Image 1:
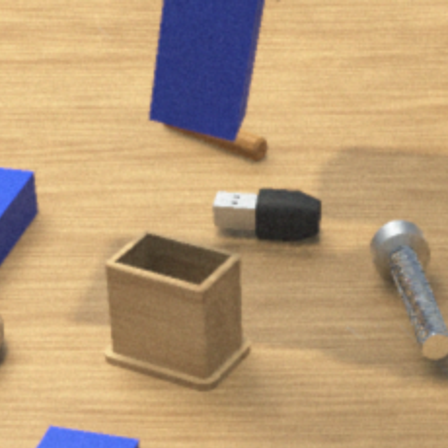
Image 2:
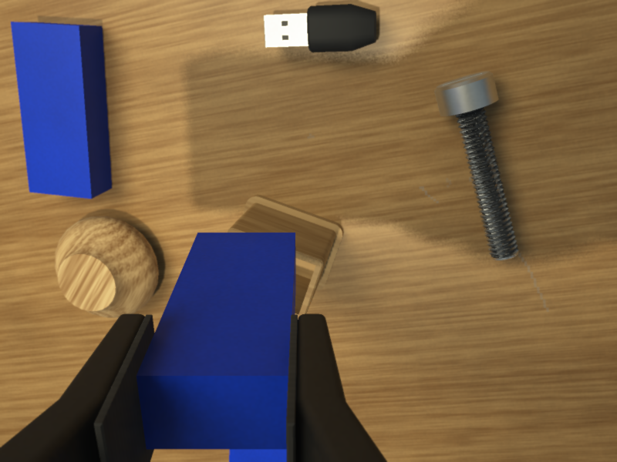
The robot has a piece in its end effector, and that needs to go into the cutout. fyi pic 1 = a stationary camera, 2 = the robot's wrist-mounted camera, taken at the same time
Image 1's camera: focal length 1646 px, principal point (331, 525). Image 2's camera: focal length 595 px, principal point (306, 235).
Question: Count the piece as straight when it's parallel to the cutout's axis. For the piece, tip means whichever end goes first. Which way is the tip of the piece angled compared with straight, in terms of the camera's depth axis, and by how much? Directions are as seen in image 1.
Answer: Away from the camera, 7°
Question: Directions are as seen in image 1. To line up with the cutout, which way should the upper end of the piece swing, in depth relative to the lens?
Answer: Away from the lens
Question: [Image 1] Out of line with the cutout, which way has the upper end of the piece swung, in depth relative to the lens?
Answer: Toward the lens
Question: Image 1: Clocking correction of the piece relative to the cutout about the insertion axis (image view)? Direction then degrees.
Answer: CW 17 deg
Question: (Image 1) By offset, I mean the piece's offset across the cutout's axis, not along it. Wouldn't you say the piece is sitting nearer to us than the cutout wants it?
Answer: No
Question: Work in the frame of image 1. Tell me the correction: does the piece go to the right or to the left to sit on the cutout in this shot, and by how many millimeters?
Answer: To the left, 7.4 millimeters
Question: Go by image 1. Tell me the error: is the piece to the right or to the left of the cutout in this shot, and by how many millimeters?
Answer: To the right, 7.4 millimeters
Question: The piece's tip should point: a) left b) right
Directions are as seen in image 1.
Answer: b
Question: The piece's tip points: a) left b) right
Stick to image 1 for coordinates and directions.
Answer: a
